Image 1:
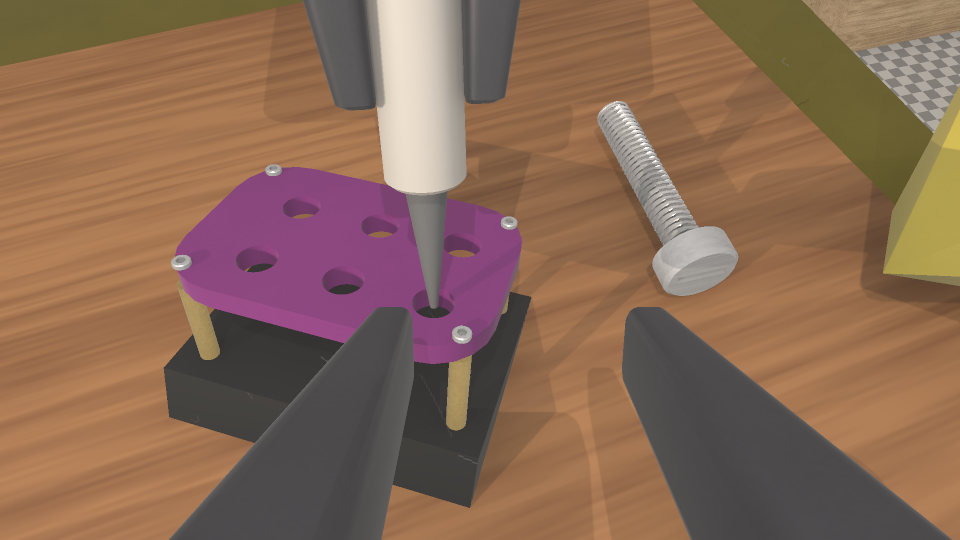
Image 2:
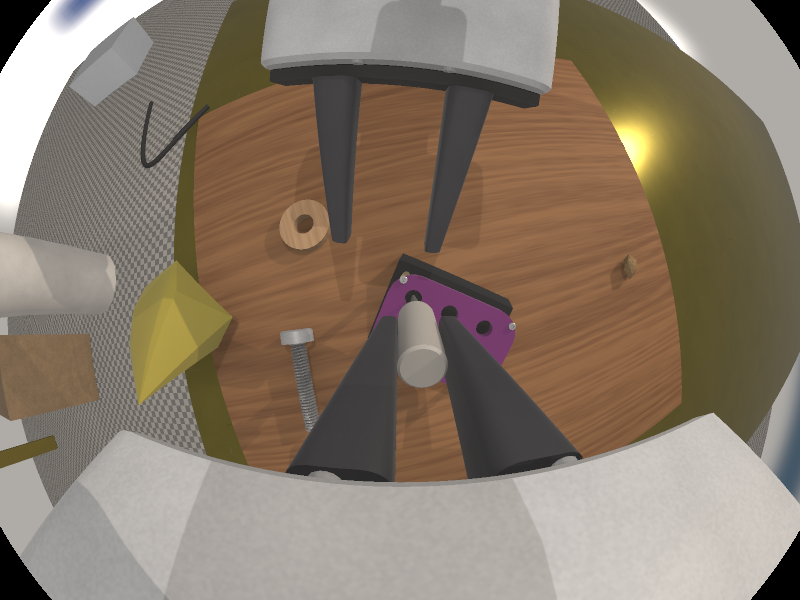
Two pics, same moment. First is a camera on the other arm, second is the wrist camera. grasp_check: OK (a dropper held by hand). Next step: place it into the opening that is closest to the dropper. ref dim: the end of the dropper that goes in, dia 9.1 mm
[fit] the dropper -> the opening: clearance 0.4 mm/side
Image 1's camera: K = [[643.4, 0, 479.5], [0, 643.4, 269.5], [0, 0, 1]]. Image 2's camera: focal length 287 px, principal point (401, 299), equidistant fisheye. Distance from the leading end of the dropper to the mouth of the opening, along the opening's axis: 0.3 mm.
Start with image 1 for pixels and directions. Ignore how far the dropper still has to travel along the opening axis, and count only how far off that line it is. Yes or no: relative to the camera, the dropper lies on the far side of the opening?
No
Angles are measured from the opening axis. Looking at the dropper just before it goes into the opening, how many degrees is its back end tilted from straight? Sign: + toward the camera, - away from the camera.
-9°
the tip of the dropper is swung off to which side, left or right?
right
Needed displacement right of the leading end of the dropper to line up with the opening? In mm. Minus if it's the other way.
-0.2
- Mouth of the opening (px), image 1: (433, 302)
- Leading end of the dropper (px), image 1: (434, 306)
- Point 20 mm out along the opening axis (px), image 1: (435, 233)
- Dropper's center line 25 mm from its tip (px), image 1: (427, 207)
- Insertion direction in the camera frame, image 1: [-0.07, 0.75, 0.66]
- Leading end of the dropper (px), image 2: (413, 296)
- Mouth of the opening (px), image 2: (413, 298)
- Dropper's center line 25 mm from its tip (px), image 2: (415, 312)
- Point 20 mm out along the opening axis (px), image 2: (412, 305)
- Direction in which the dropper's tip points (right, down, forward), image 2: [0.00, -0.31, 0.95]
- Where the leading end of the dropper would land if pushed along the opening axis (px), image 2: (413, 296)
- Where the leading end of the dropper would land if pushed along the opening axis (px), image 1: (434, 307)
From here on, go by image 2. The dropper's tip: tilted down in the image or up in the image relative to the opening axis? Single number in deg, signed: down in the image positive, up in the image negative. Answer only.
-9
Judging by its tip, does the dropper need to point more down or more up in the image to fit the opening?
down
